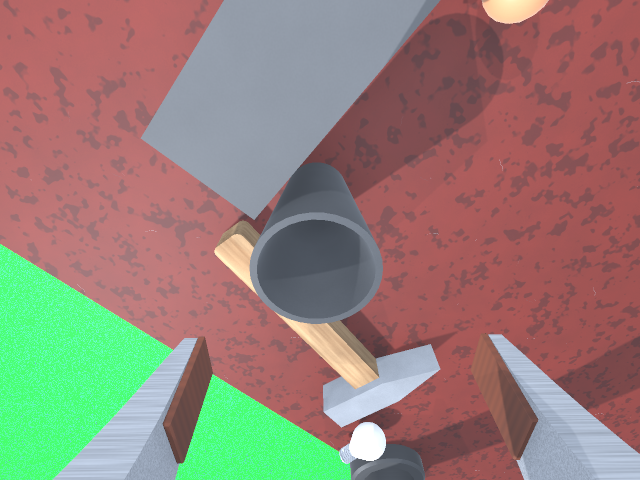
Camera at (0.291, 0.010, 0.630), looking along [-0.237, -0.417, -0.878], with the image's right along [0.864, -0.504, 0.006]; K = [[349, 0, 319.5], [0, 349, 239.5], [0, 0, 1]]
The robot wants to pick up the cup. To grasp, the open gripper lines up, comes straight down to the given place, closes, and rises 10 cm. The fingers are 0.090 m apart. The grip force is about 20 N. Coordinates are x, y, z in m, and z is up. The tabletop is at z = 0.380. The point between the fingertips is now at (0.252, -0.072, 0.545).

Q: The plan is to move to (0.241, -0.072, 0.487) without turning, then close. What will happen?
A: It's held firmly, and lifts cleanly.
